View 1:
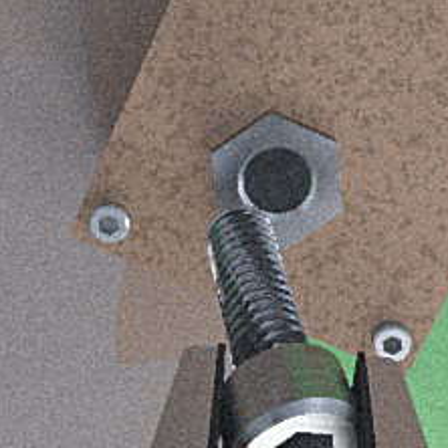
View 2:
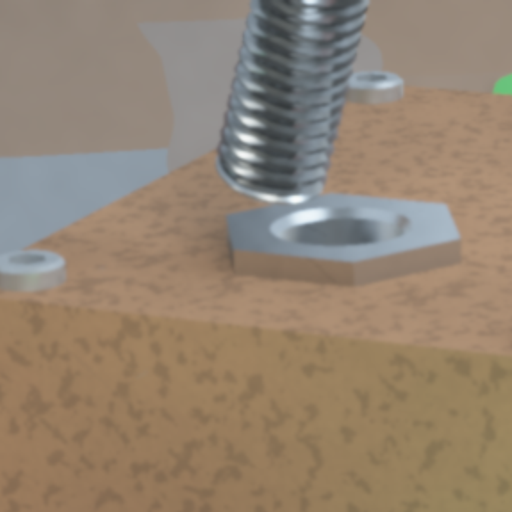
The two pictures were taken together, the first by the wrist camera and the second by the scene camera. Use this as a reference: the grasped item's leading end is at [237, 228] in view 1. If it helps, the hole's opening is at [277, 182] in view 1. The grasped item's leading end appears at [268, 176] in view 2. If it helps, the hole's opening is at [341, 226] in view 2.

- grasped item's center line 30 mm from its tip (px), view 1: [289, 422]
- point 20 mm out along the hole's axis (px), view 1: [278, 250]
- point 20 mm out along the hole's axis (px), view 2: [334, 3]
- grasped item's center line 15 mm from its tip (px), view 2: [303, 26]
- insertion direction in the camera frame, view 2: [0.01, 0.93, 0.38]
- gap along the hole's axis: 5.9 mm
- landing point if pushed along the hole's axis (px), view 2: [271, 242]
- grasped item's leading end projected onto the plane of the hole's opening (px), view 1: [239, 210]
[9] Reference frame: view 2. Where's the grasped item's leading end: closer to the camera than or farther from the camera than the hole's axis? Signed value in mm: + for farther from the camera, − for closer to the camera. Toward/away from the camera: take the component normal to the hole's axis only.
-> -4.4
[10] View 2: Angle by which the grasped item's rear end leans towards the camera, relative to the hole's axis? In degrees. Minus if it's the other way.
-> +16
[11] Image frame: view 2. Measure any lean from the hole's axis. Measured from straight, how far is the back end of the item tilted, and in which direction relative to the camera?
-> 16°, toward the camera
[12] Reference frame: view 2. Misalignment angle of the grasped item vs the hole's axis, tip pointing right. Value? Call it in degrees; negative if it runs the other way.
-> -13
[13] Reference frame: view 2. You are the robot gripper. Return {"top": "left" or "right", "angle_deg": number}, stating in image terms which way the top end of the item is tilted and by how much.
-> {"top": "right", "angle_deg": 13}
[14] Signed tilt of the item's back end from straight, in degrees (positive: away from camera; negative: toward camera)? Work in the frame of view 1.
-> +15°
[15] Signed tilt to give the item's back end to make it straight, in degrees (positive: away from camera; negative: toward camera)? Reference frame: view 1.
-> -15°
